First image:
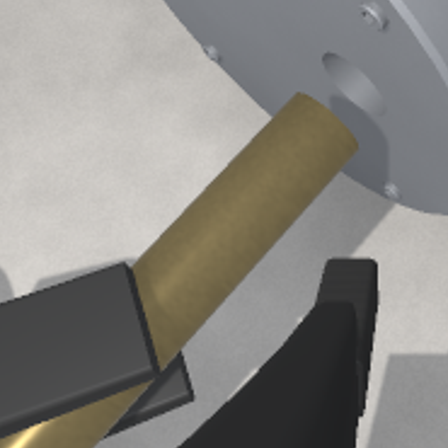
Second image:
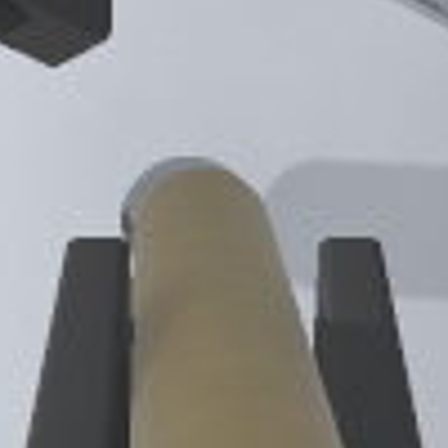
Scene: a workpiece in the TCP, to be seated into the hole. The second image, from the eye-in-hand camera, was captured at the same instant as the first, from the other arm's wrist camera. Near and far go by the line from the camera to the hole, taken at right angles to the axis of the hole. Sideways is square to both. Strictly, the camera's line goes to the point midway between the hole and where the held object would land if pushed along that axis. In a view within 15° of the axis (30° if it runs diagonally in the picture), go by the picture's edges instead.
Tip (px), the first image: [326, 122]
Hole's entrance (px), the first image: [354, 84]
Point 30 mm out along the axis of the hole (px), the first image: [244, 195]
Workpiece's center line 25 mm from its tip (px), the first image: [237, 220]
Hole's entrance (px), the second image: [188, 221]
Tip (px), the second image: [202, 234]
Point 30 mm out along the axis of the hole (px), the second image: [186, 292]
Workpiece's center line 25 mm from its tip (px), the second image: [210, 291]
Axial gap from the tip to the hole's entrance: 8.9 mm
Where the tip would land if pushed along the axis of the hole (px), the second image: [202, 215]
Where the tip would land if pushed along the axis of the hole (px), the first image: [357, 91]
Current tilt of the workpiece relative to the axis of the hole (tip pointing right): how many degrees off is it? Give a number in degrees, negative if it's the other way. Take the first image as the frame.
-2
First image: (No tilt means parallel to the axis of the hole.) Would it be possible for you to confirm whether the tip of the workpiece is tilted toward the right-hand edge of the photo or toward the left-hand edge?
It is tilted toward the left-hand edge.
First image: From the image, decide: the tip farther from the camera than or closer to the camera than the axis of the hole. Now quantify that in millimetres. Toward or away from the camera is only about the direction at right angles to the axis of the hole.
1.2 mm farther
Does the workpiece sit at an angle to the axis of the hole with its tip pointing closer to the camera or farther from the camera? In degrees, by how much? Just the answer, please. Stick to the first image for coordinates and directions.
1° closer
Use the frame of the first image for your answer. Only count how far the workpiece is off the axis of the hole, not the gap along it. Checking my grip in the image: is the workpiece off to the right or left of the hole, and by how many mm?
Right, 1.4 mm
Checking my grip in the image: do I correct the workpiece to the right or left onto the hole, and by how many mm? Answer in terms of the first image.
Left, 1.4 mm
